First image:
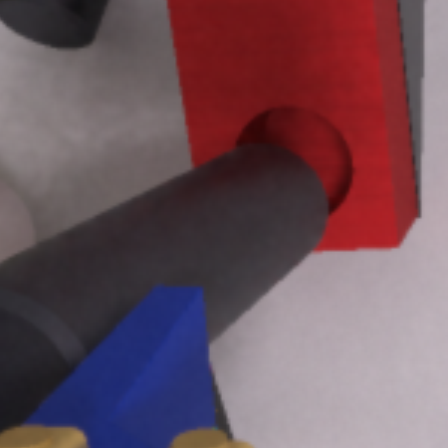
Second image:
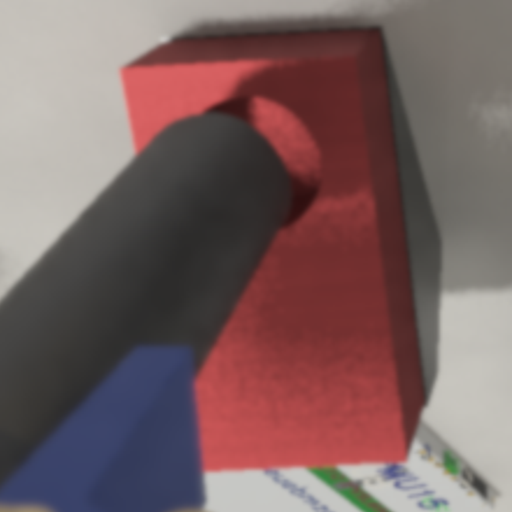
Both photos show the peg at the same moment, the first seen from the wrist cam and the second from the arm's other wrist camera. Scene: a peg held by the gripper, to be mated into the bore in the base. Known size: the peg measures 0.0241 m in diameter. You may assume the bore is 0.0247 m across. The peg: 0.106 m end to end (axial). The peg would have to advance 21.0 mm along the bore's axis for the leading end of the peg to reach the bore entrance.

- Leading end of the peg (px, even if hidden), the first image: [267, 205]
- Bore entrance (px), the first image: [293, 166]
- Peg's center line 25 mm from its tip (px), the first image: [224, 234]
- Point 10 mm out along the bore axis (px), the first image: [280, 177]
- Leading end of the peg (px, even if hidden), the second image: [218, 183]
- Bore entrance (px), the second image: [251, 166]
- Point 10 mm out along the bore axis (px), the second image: [237, 182]
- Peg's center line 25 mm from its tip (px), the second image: [178, 237]
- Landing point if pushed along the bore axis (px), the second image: [249, 150]
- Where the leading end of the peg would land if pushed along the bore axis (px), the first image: [294, 180]
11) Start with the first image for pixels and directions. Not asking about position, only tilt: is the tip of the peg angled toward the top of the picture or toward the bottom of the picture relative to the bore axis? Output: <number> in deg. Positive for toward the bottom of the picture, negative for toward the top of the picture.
3
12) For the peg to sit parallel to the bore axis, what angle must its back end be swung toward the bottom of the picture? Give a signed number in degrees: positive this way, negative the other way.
3
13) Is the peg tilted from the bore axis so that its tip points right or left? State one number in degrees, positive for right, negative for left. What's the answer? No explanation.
1
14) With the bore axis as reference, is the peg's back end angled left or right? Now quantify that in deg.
1° left
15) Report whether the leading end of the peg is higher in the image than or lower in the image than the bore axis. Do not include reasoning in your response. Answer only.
Lower
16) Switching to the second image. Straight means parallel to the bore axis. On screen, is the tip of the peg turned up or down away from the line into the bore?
up
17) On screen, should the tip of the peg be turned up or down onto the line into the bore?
down
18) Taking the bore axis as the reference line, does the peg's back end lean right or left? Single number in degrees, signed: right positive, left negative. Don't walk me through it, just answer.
1
